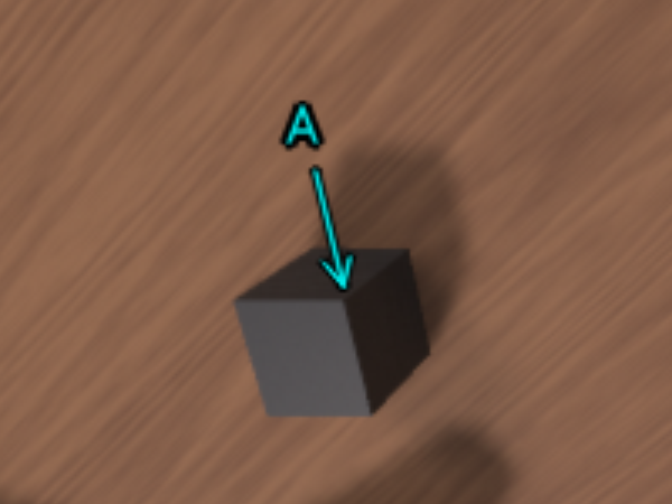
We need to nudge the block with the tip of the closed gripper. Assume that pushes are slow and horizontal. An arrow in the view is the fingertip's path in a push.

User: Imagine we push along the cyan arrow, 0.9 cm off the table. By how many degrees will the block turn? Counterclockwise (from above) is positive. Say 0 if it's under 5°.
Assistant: 0
